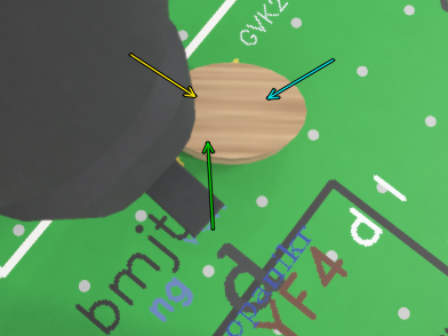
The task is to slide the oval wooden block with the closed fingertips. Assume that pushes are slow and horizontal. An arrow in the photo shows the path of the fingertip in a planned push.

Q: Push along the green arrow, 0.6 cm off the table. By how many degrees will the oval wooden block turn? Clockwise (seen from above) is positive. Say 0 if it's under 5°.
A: 30
